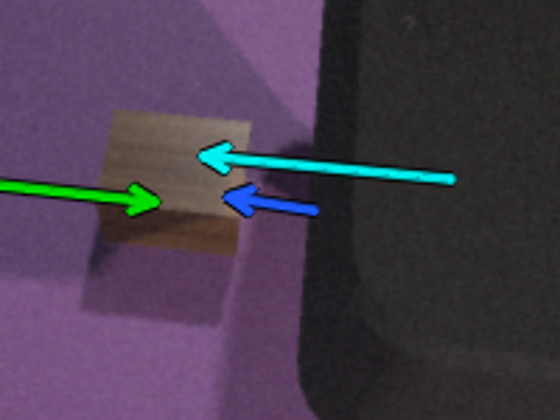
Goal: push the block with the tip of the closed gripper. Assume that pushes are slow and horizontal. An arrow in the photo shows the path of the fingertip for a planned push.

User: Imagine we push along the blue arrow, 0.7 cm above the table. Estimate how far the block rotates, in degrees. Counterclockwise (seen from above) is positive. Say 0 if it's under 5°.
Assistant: 0

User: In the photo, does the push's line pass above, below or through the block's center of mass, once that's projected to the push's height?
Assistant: Through it

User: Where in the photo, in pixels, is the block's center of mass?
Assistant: (176, 183)

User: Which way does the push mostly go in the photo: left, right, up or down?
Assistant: left

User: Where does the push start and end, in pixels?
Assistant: From (314, 210) to (228, 197)
